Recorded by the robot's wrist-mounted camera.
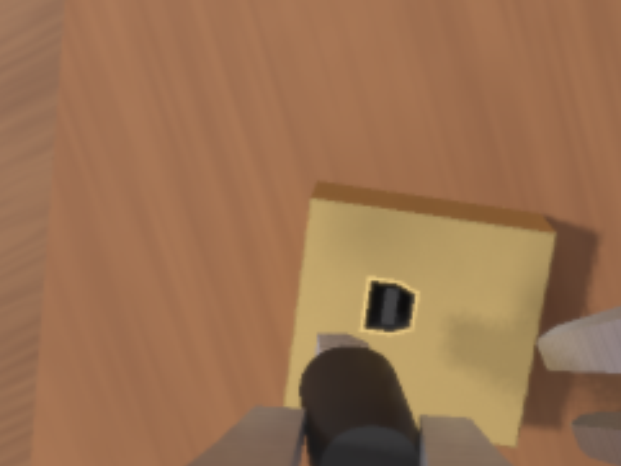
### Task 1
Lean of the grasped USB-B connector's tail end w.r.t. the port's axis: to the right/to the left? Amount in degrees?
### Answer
right, 7°
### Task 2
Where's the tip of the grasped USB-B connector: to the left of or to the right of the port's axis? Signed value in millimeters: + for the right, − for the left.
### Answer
-7.1
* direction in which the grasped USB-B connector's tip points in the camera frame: [-0.12, -0.27, 0.96]
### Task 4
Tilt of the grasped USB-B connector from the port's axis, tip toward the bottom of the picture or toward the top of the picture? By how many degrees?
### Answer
up, 1°
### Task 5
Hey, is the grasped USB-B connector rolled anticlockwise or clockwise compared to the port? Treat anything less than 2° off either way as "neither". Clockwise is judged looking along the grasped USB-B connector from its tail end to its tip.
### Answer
anticlockwise
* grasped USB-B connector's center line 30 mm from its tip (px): (362, 440)
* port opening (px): (390, 307)
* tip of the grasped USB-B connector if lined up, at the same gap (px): (391, 372)
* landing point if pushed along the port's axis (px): (349, 297)
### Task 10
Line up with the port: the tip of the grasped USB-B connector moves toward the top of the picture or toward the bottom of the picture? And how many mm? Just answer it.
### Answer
down, 1.8 mm
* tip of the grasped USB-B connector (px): (341, 360)
